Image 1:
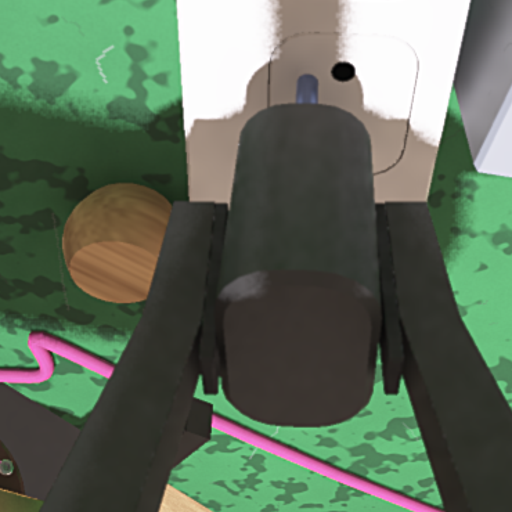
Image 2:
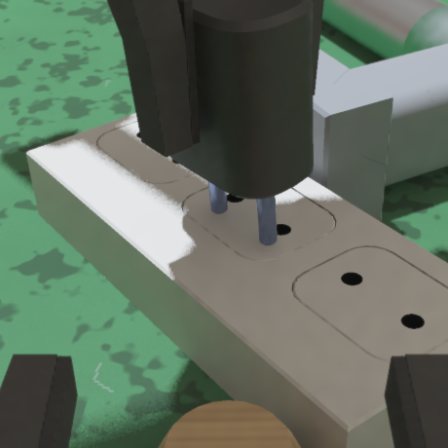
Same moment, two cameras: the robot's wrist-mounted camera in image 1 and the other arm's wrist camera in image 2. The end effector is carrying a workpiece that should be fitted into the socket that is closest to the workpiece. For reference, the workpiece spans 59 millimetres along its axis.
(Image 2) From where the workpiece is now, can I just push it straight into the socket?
Not yet. Swing the workpiece's rear end 2° right, pivoting on its tip. Turn it 2° clockwise, as seen from its rear end. Move the workpiece 3.7 mm right and 6.0 mm away from the camera. Then guide it straight in.
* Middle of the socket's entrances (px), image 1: (339, 109)
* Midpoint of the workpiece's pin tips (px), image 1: (307, 119)
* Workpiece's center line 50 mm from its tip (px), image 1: (298, 313)
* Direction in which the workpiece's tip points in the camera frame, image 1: [0.04, -0.64, 0.77]
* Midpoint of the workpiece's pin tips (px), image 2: (243, 225)
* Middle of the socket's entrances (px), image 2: (257, 213)
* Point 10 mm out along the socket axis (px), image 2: (257, 179)
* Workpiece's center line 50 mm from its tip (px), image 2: (228, 33)
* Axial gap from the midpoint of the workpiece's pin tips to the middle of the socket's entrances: 0.4 mm
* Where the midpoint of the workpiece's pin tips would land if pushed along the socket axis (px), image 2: (243, 226)
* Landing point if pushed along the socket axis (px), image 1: (307, 118)

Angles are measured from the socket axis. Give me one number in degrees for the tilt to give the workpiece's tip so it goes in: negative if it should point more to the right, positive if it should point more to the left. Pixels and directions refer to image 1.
+2°

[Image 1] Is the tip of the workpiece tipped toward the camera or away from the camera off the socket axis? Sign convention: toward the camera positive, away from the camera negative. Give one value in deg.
-1
